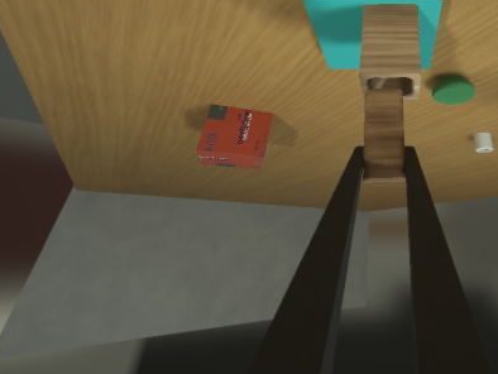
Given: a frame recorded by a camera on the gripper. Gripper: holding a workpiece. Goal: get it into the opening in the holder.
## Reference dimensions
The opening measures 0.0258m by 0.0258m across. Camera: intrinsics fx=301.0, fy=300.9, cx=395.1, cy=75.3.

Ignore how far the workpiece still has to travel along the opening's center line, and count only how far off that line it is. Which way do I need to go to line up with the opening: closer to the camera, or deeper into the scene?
Deeper into the scene.

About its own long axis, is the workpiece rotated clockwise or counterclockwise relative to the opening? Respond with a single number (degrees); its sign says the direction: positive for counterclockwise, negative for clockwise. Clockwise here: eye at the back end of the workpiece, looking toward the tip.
0

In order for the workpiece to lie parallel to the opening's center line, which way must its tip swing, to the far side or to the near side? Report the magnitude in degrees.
Far side, 2 deg
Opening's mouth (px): (390, 88)
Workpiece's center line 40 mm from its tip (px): (384, 167)
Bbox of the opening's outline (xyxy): [366, 77, 413, 97]
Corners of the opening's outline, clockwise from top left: (366, 77), (413, 77), (411, 97), (370, 97)
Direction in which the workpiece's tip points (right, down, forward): [-0.02, -0.89, 0.46]
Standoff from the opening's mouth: 6.7 mm
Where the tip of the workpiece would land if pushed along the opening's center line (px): (384, 85)
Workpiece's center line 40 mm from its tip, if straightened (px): (382, 167)
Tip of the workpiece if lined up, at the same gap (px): (390, 98)
